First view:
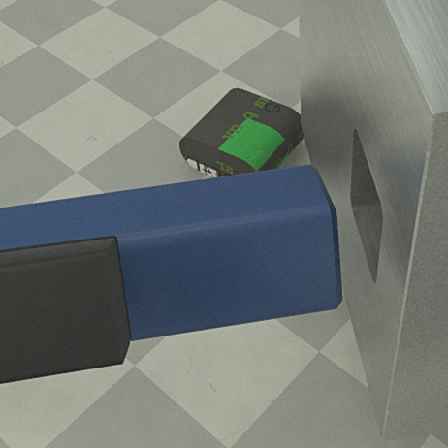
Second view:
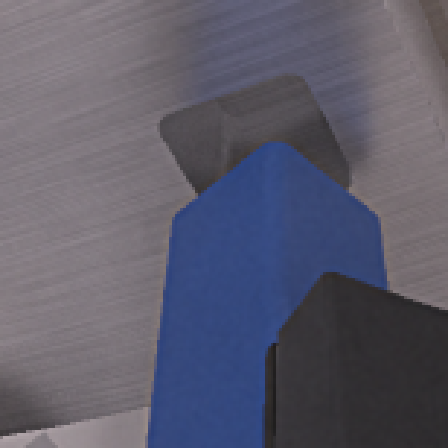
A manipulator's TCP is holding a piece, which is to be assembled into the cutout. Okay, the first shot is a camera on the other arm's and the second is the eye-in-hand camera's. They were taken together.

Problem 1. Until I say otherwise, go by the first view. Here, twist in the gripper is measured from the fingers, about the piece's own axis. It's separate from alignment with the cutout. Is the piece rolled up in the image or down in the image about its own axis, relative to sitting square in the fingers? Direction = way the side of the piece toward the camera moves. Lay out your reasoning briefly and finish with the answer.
Across its tip, its midline runs from (326, 188) to (332, 276)
Square in the fingers, that would run from (323, 183) to (335, 282)
So it's rolled about 18° down in the image
Final answer: Down
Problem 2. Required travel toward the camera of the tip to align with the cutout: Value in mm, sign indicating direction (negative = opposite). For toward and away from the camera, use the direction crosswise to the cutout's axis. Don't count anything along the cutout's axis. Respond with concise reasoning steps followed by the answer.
The first view: tip at (329, 233), cutout at (364, 206)
The second view: tip at (275, 218), cutout at (257, 154)
Let g be the gap along the axis, d the offset away from the first view's camera, and s the offset downward in the first view
s ≈ 3.6 mm
In the first view it looks 6.5 mm out along the axis: 0.98 g + 0.19 d = 6.5
In the second view it looks 7.6 mm out along the axis: 0.62 g + 0.76 d + 0.18 s = 7.6
Solving: g = 5.8 mm, d = 4.4 mm
Final answer: 4.4
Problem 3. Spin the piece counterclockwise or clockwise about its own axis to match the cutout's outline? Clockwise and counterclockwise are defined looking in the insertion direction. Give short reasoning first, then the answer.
Across its tip, its midline runs from (326, 188) to (332, 276)
Matched to the cutout, that would run from (330, 199) to (328, 263)
So it's rolled about 22° counterclockwise
Final answer: Clockwise
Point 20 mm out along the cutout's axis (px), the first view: (242, 222)
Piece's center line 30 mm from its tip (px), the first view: (150, 260)
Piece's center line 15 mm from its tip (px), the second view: (276, 307)
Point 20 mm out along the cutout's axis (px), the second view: (253, 269)
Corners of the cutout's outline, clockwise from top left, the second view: (151, 120), (300, 68), (359, 186), (219, 231)
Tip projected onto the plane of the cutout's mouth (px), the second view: (276, 187)
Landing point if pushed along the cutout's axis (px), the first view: (363, 228)
